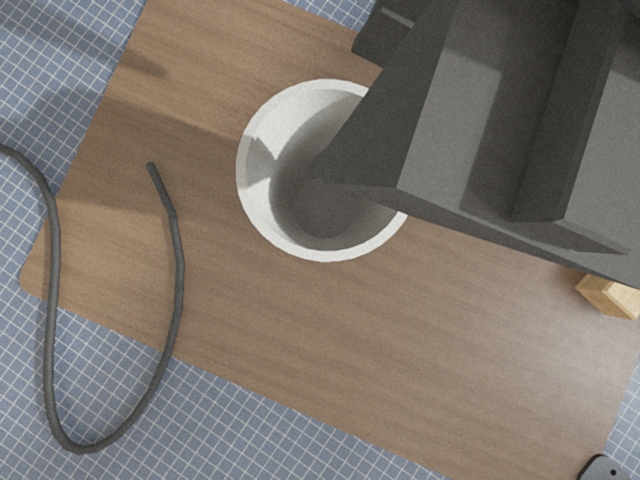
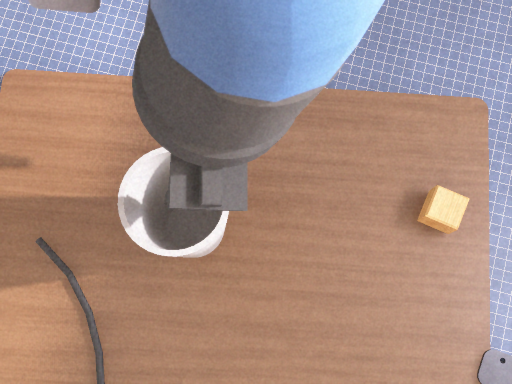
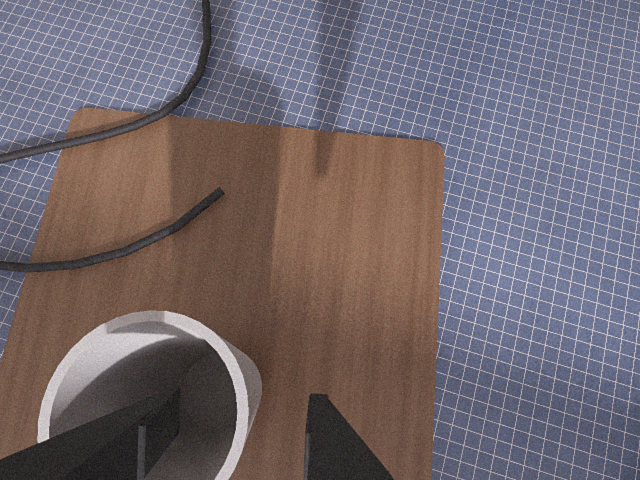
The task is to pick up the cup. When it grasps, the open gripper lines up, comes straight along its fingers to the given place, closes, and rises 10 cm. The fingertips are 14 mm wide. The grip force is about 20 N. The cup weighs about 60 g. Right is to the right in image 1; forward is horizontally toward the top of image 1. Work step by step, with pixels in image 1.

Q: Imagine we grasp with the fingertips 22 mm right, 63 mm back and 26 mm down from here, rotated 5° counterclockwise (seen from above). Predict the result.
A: Open fingertips: [381, 312] and [404, 219]
Their height above the table: 62 mm
Way in: clear.
Between the pads: nothing. They close 4 mm to the side of it.
Answer: The fingers miss it, and close on air.
